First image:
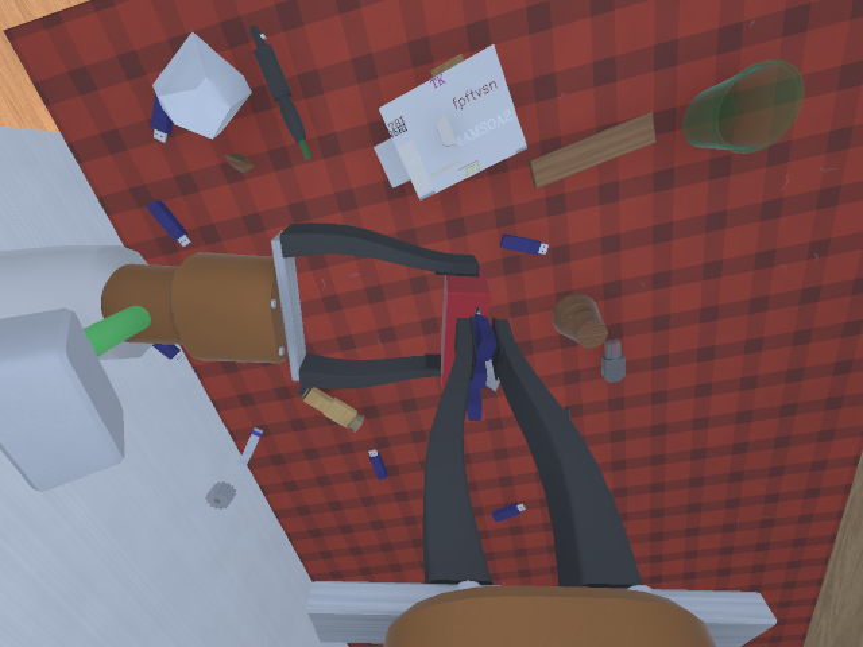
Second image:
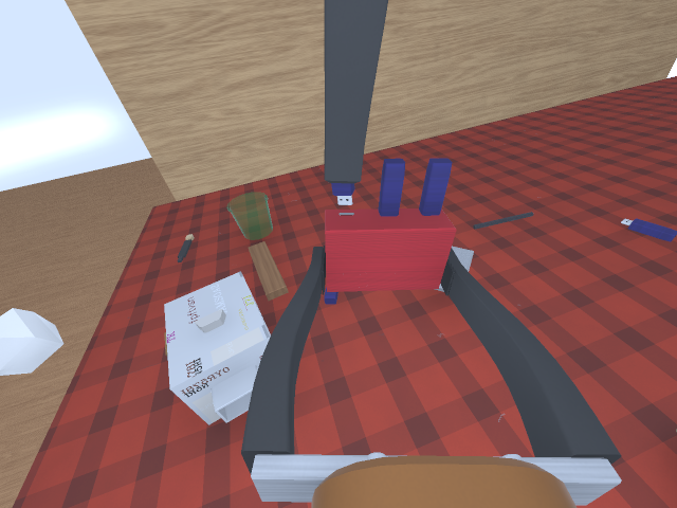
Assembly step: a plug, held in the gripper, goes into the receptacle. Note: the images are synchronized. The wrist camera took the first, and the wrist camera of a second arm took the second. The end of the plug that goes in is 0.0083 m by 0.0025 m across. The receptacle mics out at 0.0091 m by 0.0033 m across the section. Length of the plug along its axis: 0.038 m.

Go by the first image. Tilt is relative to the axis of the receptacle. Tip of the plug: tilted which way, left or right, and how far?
2° to the left

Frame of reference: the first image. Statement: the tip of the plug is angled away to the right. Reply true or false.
false

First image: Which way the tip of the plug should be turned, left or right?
It should be turned to the right.

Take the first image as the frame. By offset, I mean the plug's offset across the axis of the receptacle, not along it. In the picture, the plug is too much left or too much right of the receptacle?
Too much left

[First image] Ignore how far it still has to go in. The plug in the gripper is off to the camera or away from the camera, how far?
To the camera, 1 mm.

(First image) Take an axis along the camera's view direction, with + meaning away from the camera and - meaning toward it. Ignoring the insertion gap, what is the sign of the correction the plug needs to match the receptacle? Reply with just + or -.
+

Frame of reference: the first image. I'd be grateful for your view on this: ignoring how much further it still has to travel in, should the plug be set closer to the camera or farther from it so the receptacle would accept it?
farther

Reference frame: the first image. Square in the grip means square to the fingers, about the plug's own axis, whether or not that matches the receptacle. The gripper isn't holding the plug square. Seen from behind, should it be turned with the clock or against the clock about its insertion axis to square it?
It should be turned against the clock.

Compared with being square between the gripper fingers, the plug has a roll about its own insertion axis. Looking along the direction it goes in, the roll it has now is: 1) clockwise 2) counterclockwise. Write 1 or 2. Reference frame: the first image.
1

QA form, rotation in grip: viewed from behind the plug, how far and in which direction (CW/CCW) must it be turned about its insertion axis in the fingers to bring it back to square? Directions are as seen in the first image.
19° CCW

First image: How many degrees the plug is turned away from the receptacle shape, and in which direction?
19° clockwise

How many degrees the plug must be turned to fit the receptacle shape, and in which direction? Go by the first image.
19° counterclockwise

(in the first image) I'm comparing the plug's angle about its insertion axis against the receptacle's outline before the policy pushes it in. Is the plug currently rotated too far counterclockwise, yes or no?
No.

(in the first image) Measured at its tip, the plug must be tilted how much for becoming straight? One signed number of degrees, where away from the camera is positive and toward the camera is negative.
-7°

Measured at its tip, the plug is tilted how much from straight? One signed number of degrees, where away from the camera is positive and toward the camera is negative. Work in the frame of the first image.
+7°
